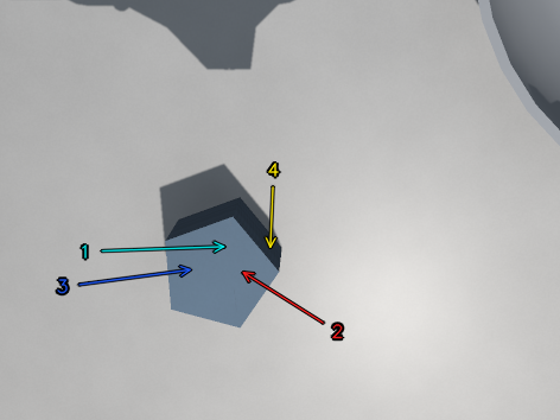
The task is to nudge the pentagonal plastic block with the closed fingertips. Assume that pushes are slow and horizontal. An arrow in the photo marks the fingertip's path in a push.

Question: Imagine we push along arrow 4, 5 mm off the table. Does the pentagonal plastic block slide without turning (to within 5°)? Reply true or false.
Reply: false
